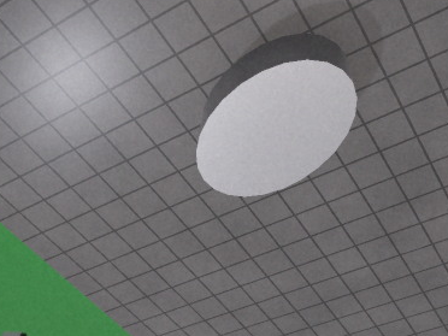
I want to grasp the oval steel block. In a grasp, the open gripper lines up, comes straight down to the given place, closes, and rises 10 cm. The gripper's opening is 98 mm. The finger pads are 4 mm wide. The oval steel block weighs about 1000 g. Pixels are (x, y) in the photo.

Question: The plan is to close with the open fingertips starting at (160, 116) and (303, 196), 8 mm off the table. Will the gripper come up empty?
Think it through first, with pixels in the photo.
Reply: Way in: clear.
The fingers overlap it by 19 mm from their tips.
They meet a corner or a slope.
That's too steep for friction to hold.
Answer: Yes
